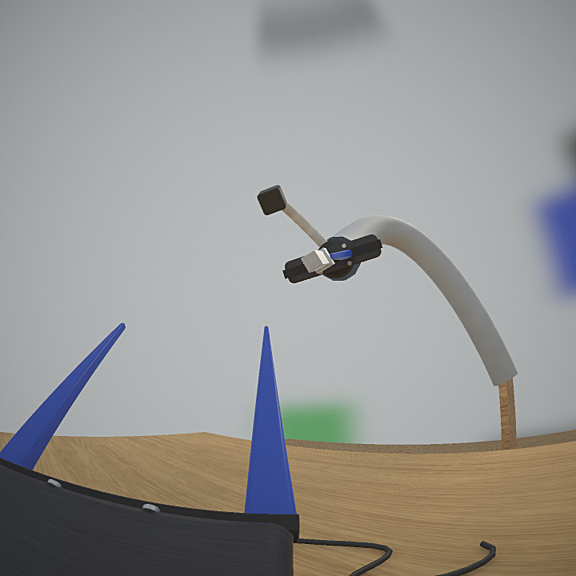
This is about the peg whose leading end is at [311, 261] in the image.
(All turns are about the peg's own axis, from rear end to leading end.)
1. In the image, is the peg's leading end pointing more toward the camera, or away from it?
Toward
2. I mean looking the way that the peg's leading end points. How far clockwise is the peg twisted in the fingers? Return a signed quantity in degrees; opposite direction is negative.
14
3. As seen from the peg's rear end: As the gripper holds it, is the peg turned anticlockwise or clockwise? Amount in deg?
Clockwise, 14 degrees
